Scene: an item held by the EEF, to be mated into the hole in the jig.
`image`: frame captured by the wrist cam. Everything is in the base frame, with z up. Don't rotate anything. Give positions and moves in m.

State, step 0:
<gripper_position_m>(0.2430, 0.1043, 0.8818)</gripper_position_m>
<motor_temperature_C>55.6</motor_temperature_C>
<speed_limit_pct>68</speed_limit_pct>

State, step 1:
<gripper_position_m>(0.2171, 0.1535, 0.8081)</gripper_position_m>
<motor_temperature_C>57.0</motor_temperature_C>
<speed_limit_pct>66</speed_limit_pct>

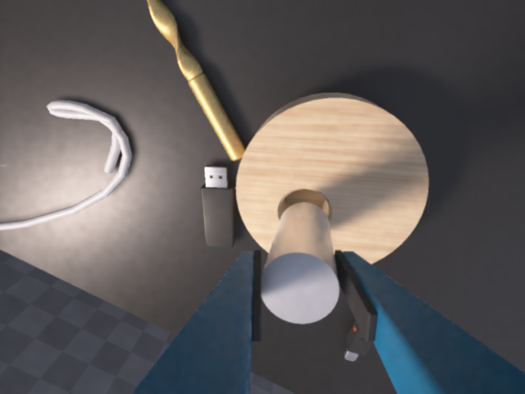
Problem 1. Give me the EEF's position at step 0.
(0.2430, 0.1043, 0.8818)
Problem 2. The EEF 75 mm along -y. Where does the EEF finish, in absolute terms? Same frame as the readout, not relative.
(0.2171, 0.0785, 0.8081)
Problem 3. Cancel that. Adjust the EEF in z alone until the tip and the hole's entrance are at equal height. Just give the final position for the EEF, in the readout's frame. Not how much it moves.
(0.2171, 0.1535, 0.7981)
